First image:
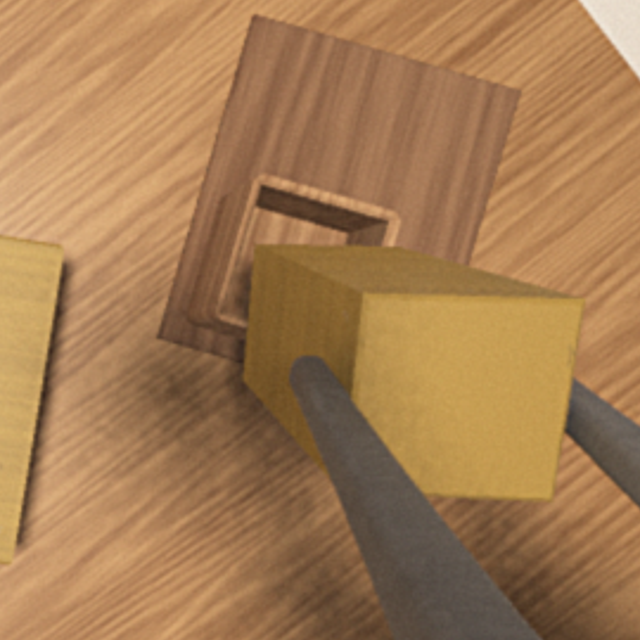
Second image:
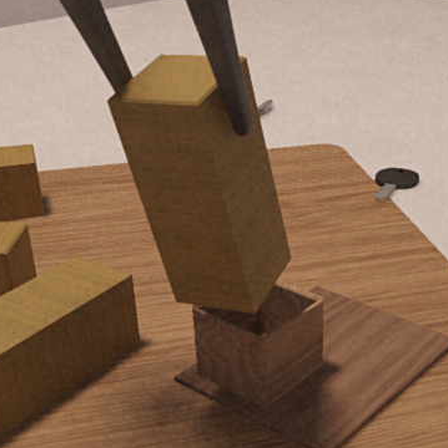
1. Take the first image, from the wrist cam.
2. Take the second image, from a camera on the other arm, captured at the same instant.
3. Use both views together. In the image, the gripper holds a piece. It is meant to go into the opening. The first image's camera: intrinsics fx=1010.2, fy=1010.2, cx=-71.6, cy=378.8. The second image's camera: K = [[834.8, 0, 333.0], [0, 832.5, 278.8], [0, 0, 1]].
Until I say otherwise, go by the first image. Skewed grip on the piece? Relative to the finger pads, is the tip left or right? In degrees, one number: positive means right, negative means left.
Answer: 5
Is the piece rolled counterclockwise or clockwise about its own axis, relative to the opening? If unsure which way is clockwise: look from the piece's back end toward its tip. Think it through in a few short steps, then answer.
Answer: Across its tip, its midline runs from (312,377) to (325,248)
Matched to the opening, that would run from (295,375) to (342,251)
So it's rolled about 15° counterclockwise
Answer: Counterclockwise
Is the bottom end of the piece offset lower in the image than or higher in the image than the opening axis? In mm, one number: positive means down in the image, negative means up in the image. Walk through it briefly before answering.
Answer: Tip at (318,314), opening at (307,266)
Gap along the axis ≈ 15.5 mm
Pushed straight in, it lands at (295,316)
Its miss has a component of 47.7 px down in the image
Scale that way ≈ 4.04 px/mm
Offset = 47.7 / 4.04 = 11.8 mm
Answer: 11.8
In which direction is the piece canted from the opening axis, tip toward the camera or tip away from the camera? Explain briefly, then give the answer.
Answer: Tip at (318,314)
50 mm back along its center line: (391,358)
If it were straight, that would be at (420,302)
The difference has a component of 34.9 px toward the camera
At about 5.49 px/mm, that's 34.9 / 5.49 = 6.4 mm
Its back end leans asin(6.4 / 50) = 7° that way, so its tip points away from the camera
Answer: Away
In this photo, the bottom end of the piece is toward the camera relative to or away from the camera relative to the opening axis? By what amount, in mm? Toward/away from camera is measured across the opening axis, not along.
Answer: Toward, 5.1 mm
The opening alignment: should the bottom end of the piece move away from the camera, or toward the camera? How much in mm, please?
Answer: Away, 5.1 mm
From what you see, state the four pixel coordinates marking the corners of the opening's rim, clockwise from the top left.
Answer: (262,183), (391,220), (352,348), (224,311)
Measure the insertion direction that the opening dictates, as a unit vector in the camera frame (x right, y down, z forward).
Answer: [0.01, -0.02, 1.00]
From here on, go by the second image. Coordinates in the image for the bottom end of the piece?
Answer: (235,281)
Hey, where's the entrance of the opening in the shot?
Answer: (258,302)
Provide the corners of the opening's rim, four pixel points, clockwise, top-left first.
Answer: (197,306), (254,274), (317,299), (262,335)
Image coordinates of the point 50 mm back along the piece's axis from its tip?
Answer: (202,165)
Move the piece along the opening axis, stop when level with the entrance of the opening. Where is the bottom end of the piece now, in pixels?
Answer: (237,317)
